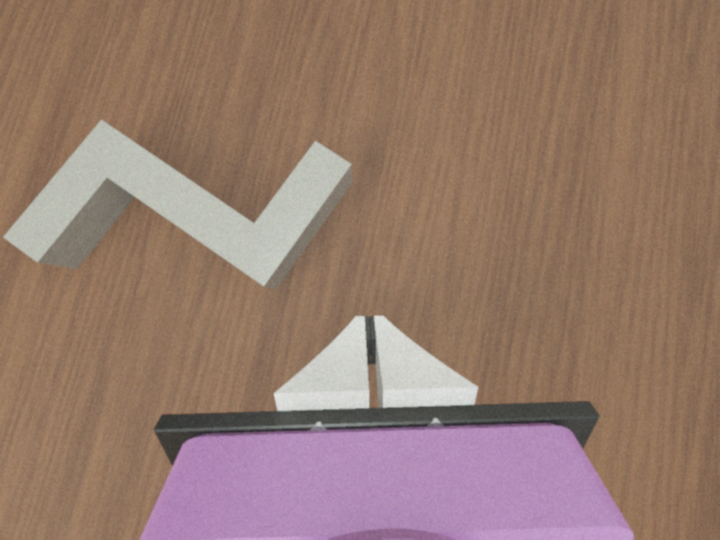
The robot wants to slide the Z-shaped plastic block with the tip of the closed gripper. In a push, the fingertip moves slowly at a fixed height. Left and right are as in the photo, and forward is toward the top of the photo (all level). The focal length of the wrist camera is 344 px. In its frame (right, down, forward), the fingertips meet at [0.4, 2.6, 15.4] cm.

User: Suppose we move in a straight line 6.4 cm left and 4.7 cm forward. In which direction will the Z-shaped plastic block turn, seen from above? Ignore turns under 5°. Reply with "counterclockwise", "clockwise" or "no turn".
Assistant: no turn

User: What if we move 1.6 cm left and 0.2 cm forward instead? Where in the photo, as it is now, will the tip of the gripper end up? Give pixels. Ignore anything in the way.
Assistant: [333, 323]
